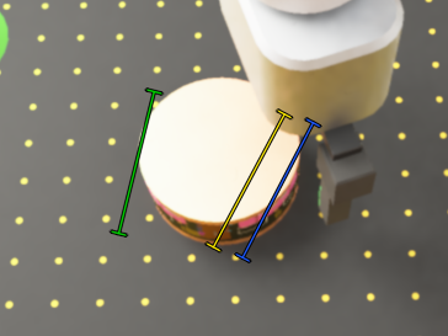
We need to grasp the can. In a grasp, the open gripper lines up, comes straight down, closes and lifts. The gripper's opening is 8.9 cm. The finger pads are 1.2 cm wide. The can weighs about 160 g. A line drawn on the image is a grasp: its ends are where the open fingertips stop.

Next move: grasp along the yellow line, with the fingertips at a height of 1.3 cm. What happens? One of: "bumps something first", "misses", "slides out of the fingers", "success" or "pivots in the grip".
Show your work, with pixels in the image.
Open fingertips: [213, 247] and [284, 114]
Way in: clear.
The fingers overlap it by 2.2 cm from their tips.
Width at the pads: 8.1 cm
Once gripped, the pads press on it about 20° from head-on.
Weight: about 160 g
Center of mass: [222, 161], 1.8 cm horizontally from the middle of where it's gripped
The pads can hold that.
Answer: success
